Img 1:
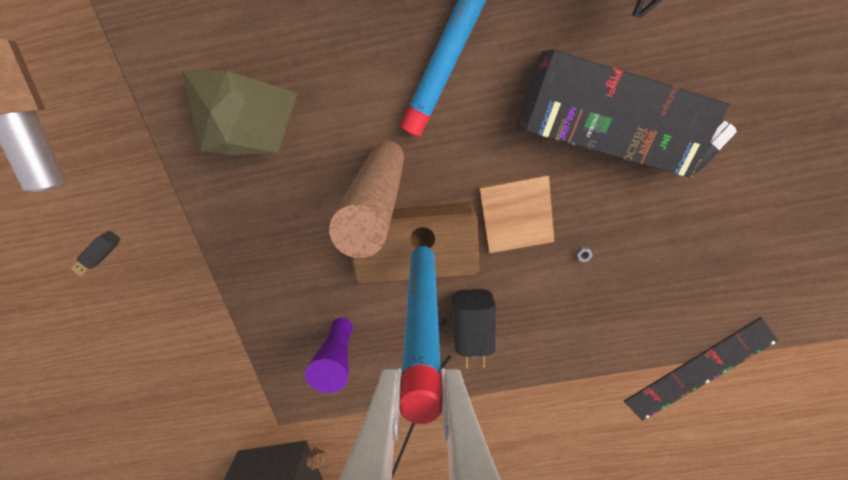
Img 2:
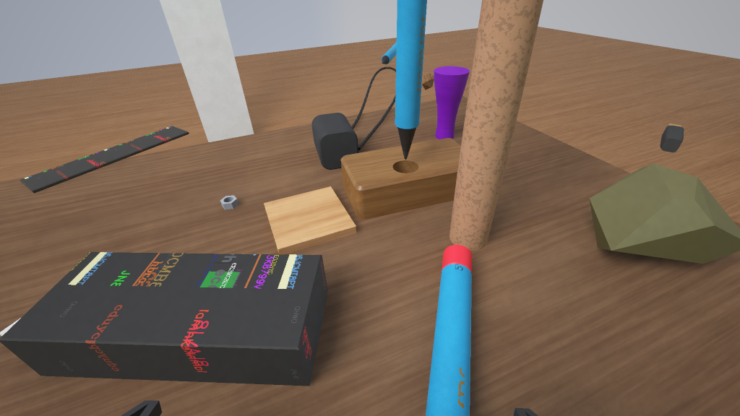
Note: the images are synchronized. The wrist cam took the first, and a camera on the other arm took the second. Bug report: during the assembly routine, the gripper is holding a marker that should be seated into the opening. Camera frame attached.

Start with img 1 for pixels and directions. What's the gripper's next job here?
It's lined up and straight, so guide it straight in.
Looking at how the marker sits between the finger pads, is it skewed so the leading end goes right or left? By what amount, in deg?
0 deg
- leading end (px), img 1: (422, 242)
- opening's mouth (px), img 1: (422, 238)
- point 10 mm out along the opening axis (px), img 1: (422, 244)
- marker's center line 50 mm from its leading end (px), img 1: (422, 276)
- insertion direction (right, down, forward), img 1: [0.00, -0.39, 0.92]
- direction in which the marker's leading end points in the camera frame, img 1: [0.00, -0.37, 0.93]
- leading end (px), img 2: (405, 158)
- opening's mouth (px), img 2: (405, 166)
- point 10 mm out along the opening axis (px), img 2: (406, 152)
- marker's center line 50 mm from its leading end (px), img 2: (408, 78)
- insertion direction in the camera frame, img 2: [0.03, 0.81, 0.59]
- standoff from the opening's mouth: 5.3 mm
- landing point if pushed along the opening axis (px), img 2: (405, 166)
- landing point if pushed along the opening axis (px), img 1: (422, 239)
